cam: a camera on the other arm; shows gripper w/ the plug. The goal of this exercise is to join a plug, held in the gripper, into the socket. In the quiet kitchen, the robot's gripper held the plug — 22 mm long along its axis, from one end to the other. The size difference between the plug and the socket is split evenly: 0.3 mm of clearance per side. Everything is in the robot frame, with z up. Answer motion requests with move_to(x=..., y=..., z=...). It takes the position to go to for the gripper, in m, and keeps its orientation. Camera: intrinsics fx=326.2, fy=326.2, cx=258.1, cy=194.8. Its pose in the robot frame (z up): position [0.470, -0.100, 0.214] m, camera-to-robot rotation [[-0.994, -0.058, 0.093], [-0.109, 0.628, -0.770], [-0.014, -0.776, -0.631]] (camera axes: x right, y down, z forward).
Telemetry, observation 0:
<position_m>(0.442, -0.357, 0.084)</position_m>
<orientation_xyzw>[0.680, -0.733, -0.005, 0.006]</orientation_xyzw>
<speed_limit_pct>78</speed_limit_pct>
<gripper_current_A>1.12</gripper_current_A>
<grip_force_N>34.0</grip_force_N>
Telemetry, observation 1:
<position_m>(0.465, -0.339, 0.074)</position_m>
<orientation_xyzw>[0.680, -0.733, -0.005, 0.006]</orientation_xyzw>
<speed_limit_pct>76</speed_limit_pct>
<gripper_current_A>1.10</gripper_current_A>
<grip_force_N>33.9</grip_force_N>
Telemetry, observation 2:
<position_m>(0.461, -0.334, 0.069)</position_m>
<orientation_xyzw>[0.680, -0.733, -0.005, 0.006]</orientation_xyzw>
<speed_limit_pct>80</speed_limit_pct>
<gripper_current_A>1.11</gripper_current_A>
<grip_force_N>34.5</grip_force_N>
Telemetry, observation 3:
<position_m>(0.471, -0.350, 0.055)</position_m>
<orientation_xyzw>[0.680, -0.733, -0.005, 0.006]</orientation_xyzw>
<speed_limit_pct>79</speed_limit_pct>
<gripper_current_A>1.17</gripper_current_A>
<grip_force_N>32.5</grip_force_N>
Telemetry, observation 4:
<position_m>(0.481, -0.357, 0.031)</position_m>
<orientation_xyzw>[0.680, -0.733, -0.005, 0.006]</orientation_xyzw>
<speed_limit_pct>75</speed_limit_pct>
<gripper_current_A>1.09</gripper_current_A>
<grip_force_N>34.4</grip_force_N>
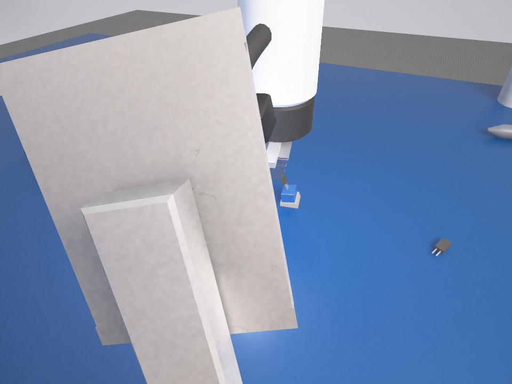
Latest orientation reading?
[0.680, -0.733, -0.005, 0.006]
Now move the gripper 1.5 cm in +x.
move_to(x=0.496, y=-0.357, z=0.031)
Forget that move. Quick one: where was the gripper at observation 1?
(0.465, -0.339, 0.074)
